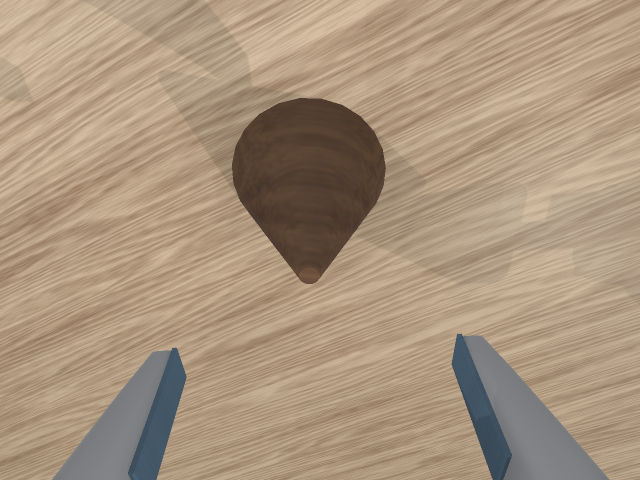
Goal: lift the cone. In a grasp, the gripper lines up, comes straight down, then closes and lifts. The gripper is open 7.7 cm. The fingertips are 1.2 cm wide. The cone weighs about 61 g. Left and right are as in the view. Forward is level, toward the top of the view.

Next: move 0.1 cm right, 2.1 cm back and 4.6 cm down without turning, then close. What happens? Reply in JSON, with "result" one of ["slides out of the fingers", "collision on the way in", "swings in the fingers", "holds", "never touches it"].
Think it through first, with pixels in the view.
Open fingertips: [224, 307] and [414, 298]
Their height above the table: 4.8 cm
Way in: clear.
Between the pads: nothing. They close 1.4 cm to the side of it.
Answer: {"result": "never touches it"}

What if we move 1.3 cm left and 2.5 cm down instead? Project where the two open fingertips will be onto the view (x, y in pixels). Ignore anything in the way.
[160, 303] and [392, 292]

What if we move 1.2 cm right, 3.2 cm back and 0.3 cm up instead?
[235, 435] and [475, 424]

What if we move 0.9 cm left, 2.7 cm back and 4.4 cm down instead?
[200, 321] and [389, 311]

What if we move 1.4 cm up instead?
[167, 406] and [469, 392]
